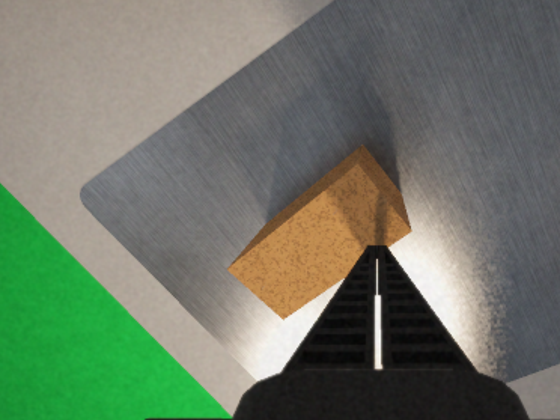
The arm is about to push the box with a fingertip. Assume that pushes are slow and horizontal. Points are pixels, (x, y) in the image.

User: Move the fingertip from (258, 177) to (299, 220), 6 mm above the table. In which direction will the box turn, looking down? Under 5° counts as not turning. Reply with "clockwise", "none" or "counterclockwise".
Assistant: counterclockwise
